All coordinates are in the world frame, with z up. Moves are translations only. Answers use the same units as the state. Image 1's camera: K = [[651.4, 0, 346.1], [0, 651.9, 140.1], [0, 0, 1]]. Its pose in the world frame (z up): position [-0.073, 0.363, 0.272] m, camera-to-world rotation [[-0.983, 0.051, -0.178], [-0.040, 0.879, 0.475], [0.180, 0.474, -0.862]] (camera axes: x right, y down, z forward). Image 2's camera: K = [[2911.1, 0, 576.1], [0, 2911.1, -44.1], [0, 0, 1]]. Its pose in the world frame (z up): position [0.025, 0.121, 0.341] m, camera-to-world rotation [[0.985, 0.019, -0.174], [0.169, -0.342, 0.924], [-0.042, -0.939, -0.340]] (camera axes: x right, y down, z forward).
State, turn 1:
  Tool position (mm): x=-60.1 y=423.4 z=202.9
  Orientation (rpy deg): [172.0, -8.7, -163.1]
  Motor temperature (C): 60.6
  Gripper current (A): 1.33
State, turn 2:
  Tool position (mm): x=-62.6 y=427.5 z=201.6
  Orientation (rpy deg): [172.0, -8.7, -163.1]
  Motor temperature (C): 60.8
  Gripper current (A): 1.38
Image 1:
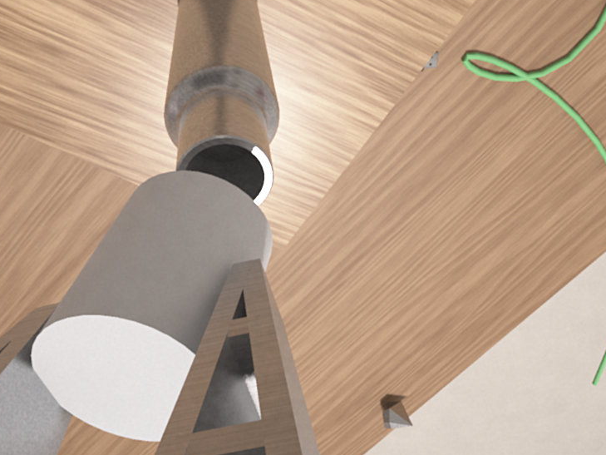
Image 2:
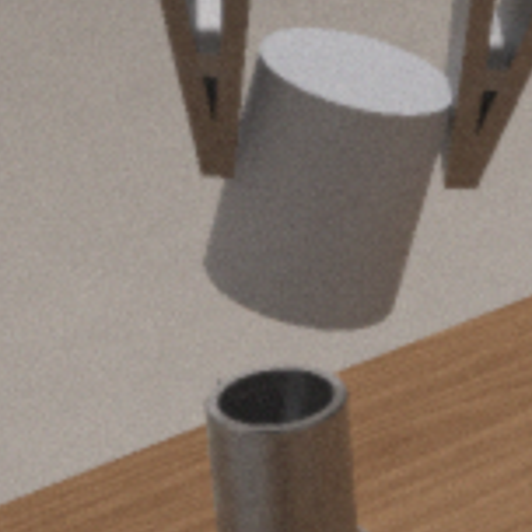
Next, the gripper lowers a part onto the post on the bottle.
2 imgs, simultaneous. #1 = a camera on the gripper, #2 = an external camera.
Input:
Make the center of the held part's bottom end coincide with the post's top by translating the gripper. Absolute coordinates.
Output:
x=-66.8 y=428.0 z=185.8

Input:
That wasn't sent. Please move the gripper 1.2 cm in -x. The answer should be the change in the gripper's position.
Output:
x=-12.0 y=0.0 z=0.0

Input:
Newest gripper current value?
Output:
1.38 A
